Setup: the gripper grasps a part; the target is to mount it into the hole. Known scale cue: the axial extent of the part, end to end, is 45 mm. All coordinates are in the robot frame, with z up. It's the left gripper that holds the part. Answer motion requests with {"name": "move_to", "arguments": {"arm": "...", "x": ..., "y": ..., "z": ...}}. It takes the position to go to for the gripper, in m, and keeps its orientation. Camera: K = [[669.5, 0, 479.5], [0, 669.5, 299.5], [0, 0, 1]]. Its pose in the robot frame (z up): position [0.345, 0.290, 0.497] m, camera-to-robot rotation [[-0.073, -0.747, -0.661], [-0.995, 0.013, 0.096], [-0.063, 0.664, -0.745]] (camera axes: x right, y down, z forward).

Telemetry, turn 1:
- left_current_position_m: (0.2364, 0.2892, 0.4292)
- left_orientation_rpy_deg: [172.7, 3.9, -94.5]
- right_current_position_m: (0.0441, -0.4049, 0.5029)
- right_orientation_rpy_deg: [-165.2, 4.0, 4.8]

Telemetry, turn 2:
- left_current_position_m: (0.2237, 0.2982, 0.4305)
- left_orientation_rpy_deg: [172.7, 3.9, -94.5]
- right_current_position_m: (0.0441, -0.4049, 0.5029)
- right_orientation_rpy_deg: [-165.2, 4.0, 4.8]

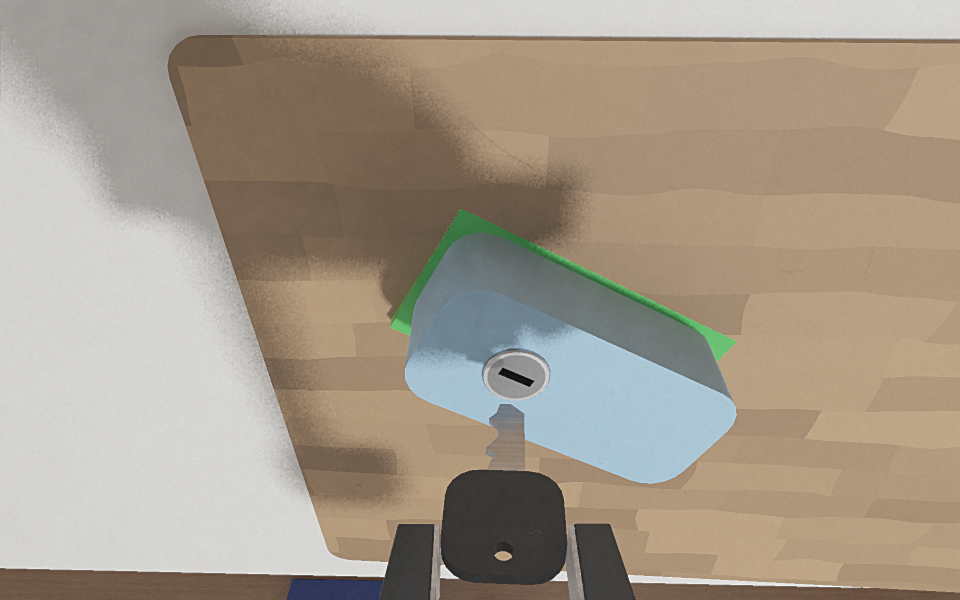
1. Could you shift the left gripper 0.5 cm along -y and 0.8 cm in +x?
{"name": "move_to", "arguments": {"arm": "left", "x": 0.2317, "y": 0.2932, "z": 0.4305}}

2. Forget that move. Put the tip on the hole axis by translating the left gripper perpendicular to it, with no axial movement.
{"name": "move_to", "arguments": {"arm": "left", "x": 0.2220, "y": 0.2952, "z": 0.4305}}
